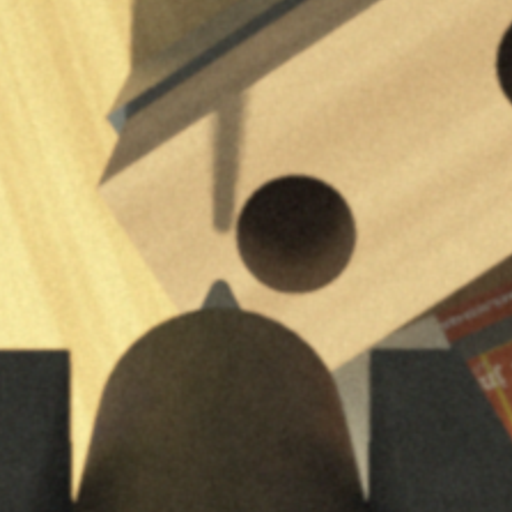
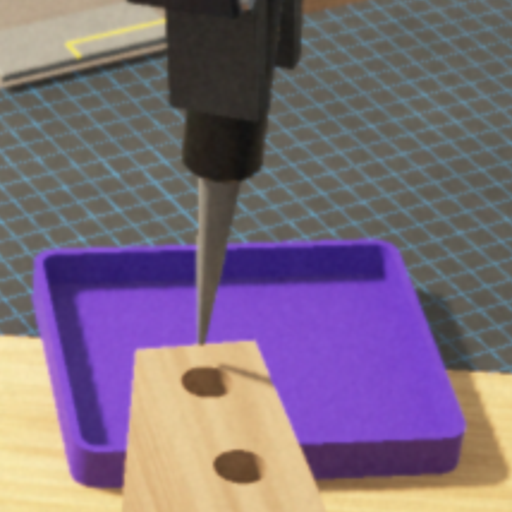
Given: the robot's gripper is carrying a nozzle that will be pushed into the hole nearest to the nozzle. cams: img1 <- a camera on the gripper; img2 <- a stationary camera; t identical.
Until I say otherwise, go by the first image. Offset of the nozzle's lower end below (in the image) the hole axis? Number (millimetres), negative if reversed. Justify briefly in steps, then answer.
Tip at (220, 289), hole at (296, 234)
Gap along the axis ≈ 4.4 mm
Pushed straight in, it lands at (220, 279)
Its miss has a component of 45.4 px toward the bottom of the picture
Scale that way ≈ 10.02 px/mm
Offset = 45.4 / 10.02 = 4.5 mm
Answer: 4.5
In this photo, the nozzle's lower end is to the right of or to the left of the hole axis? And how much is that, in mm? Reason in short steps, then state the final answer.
Tip at (220, 289), hole at (296, 234)
Gap along the axis ≈ 4.4 mm
Pushed straight in, it lands at (220, 279)
Its miss has a component of 75.6 px left
Scale that way ≈ 10.08 px/mm
Offset = 75.6 / 10.08 = 7.5 mm
Answer: Left, 7.5 mm
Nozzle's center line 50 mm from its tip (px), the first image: (220, 437)
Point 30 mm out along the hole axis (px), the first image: (311, 299)
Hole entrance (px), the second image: (207, 382)
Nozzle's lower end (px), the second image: (201, 343)
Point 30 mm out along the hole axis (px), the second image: (219, 271)
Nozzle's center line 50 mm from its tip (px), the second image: (222, 153)
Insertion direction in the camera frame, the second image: [-0.05, 0.75, 0.66]
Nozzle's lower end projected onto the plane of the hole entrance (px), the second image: (199, 359)
